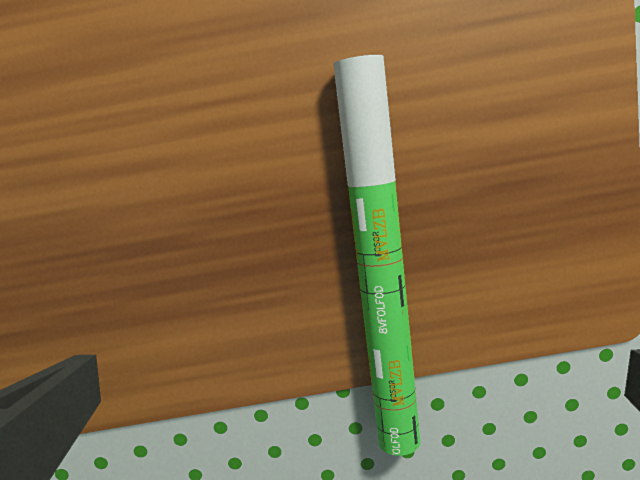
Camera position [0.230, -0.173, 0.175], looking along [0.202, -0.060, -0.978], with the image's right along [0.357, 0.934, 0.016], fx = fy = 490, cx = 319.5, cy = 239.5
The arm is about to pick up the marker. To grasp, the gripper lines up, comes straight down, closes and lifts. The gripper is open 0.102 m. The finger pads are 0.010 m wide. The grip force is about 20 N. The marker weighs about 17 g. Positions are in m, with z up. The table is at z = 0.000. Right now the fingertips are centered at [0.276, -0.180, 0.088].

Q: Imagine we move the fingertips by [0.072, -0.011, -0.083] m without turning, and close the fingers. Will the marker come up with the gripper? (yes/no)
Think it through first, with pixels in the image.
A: Open fingertips: [246, 442] and [508, 439]
Their height above the table: 0.005 m
Way in: clear.
The fingers overlap it by 0.011 m from their tips.
Width at the pads: 0.015 m
Once gripped, the pads press on it head-on.
Weight: about 17 g
Center of mass: [380, 266], 0.069 m horizontally from the middle of where it's gripped
The pads can hold that.
Answer: yes

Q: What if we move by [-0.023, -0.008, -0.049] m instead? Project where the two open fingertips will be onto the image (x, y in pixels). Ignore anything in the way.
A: [111, 230] and [473, 228]

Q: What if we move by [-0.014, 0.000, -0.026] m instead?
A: [117, 272] and [543, 269]

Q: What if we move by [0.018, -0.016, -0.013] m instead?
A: [93, 442] and [540, 437]

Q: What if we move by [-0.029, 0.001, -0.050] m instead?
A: [130, 199] and [495, 197]
